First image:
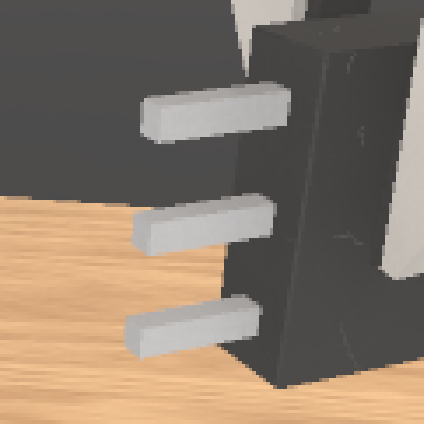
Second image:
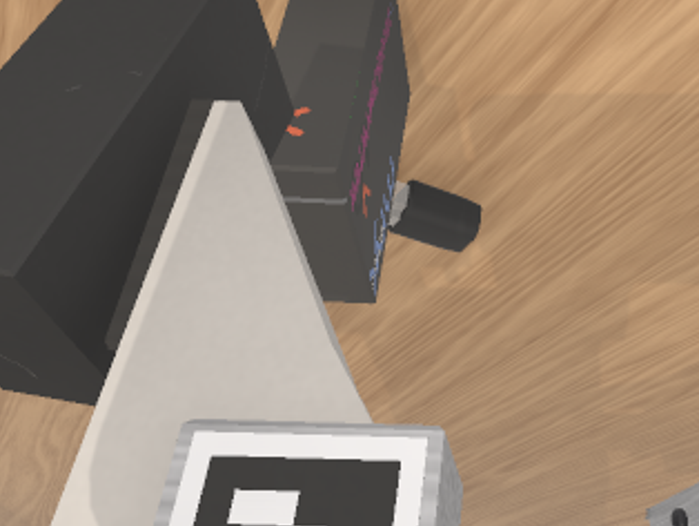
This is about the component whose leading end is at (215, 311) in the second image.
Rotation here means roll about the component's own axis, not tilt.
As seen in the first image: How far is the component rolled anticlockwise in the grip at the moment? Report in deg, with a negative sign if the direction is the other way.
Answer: 8
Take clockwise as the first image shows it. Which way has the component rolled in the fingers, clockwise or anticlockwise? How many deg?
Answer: 8° anticlockwise
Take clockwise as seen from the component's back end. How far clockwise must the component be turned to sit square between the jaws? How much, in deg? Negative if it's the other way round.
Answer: -8
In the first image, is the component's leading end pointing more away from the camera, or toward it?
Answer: toward
